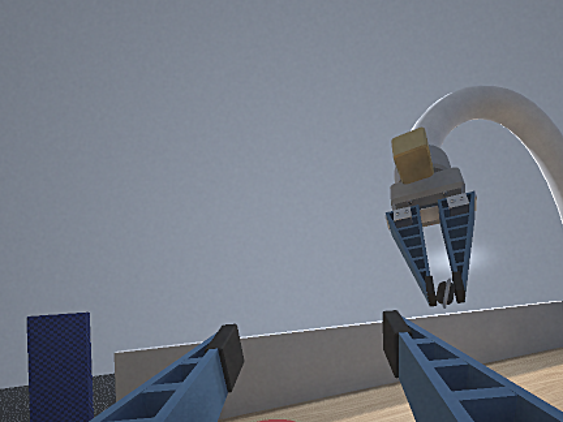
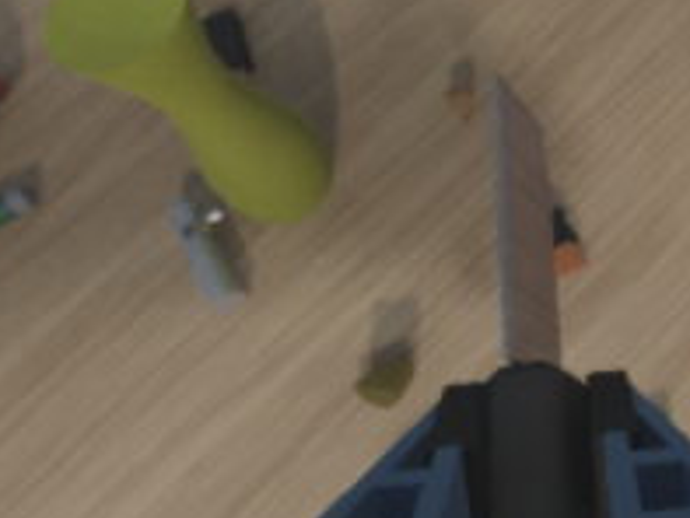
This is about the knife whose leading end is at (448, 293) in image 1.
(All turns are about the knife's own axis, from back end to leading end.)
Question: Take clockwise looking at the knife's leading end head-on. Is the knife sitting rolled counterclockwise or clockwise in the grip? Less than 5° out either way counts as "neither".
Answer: clockwise
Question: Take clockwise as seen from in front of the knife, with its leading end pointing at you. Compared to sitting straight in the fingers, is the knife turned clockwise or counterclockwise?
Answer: clockwise
